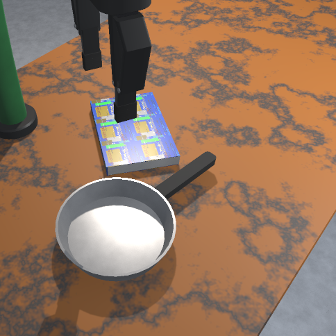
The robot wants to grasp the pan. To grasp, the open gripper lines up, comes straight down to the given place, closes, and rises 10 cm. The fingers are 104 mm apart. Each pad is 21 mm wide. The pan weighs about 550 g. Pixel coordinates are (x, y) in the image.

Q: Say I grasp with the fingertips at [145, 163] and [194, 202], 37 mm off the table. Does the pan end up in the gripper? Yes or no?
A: No
